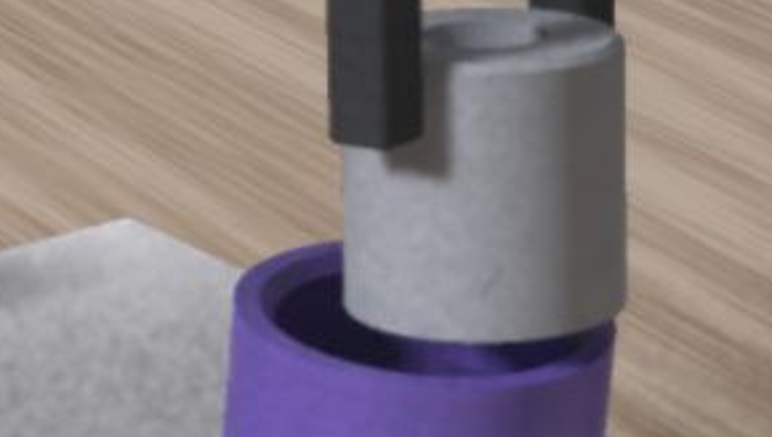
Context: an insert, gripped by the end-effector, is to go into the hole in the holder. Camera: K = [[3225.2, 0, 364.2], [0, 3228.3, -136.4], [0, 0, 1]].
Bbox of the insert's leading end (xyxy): [345, 260, 626, 342]
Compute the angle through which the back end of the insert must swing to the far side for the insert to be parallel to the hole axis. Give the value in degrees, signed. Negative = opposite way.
-5.1
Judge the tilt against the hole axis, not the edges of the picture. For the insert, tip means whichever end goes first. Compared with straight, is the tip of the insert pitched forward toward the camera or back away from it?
The tip is pitched forward toward the camera.
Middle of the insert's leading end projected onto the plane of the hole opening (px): (483, 319)
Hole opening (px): (424, 309)
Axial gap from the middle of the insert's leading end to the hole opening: 2.1 mm
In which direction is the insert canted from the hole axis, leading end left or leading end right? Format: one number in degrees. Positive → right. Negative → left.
6.1
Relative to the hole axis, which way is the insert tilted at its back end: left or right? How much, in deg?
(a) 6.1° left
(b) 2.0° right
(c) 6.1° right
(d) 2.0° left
a
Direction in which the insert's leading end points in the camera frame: [0.02, 0.99, 0.15]
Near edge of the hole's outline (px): (417, 368)
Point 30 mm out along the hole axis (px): (452, 19)
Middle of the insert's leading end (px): (485, 299)
